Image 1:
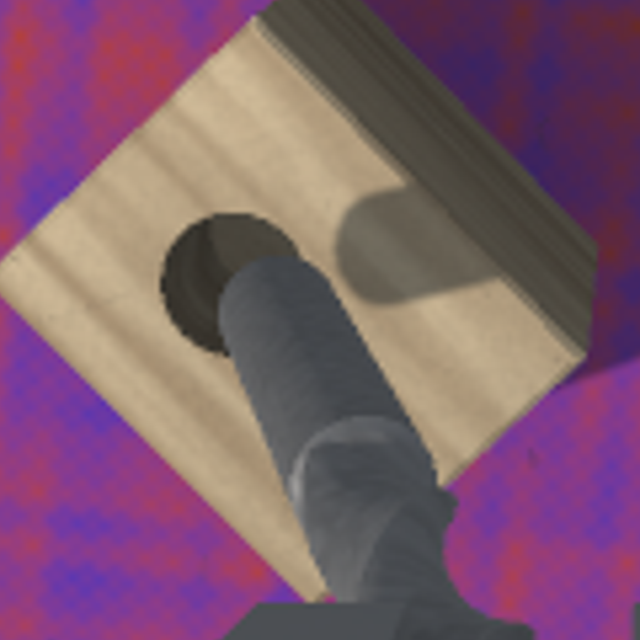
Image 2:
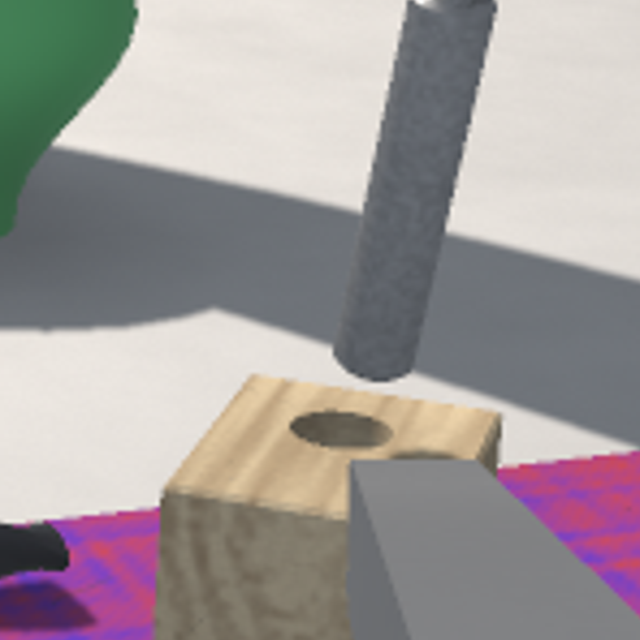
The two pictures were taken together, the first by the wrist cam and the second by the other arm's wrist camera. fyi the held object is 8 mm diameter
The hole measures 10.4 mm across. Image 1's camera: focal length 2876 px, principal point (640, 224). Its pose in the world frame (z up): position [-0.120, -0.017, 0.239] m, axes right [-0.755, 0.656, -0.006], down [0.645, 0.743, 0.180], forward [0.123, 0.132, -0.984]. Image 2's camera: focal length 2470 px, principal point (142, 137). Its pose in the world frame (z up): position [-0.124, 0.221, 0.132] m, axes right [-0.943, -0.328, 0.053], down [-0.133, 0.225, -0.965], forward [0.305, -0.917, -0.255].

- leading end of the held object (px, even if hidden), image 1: (277, 310)
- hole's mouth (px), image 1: (234, 285)
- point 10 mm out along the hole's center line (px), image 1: (213, 315)
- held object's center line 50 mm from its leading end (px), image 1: (393, 545)
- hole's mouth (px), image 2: (341, 430)
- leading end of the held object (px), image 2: (371, 363)
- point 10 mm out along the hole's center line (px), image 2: (349, 336)
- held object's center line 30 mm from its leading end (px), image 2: (432, 94)
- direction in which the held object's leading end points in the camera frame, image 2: [-0.14, 0.87, 0.47]
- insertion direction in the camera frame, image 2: [-0.05, 0.97, 0.26]
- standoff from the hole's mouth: 8 mm
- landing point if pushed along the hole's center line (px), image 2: (365, 444)
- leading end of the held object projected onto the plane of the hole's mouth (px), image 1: (292, 285)
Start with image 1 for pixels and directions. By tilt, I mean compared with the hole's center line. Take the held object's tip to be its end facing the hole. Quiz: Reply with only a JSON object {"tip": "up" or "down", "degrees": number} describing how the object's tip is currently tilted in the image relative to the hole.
{"tip": "up", "degrees": 2.0}
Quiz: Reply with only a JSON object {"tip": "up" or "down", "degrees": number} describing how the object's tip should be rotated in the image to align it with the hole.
{"tip": "down", "degrees": 2.0}
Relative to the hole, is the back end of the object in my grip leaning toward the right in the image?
Yes
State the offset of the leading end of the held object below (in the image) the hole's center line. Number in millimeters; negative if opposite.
0
